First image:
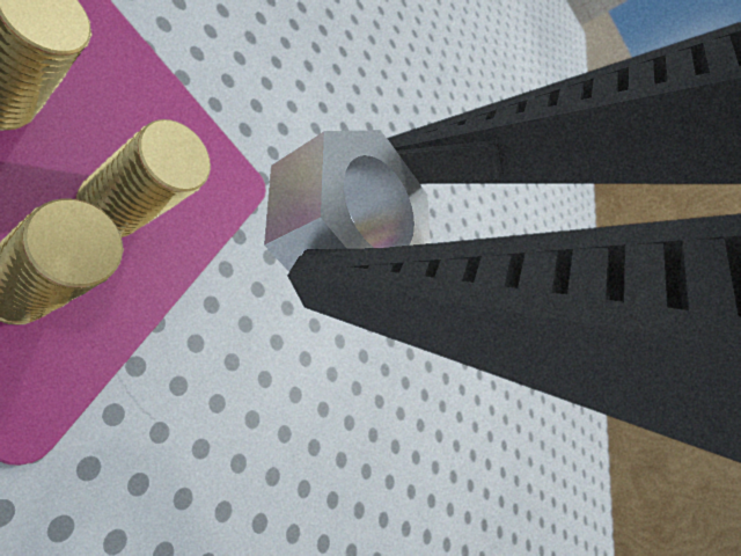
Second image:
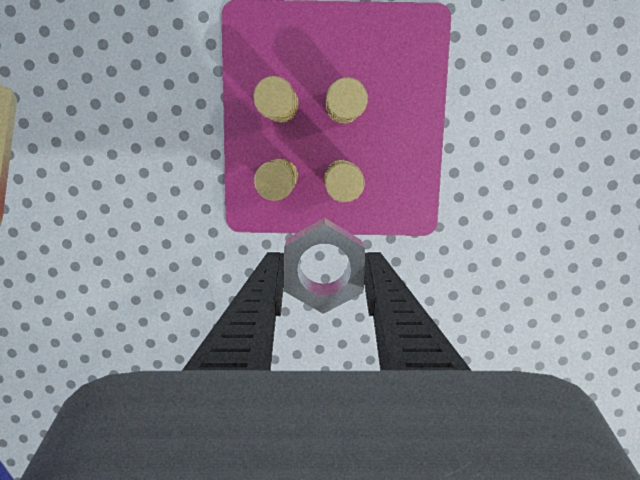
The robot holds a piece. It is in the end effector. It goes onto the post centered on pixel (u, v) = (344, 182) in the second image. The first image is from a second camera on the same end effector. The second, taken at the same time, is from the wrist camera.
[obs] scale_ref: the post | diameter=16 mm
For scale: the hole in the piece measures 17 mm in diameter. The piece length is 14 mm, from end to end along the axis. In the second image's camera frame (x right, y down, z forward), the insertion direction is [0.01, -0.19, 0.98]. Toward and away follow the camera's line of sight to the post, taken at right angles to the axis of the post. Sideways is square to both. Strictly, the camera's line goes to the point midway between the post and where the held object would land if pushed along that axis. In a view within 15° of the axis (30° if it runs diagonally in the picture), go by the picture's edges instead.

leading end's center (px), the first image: (324, 230)
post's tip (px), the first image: (177, 154)
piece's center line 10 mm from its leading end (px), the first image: (365, 211)
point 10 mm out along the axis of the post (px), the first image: (203, 134)
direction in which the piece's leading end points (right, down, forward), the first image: [-0.72, 0.27, 0.64]
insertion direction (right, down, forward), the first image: [-0.73, 0.25, 0.64]
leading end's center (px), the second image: (323, 259)
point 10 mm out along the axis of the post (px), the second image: (346, 184)
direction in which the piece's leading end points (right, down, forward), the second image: [0.00, -0.18, 0.98]
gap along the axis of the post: 26.1 mm
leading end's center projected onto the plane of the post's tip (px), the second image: (323, 243)
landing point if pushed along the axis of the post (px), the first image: (241, 267)
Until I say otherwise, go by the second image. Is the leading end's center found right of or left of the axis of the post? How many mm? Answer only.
8.3 mm left
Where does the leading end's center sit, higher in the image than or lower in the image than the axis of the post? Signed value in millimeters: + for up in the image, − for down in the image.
-24.7
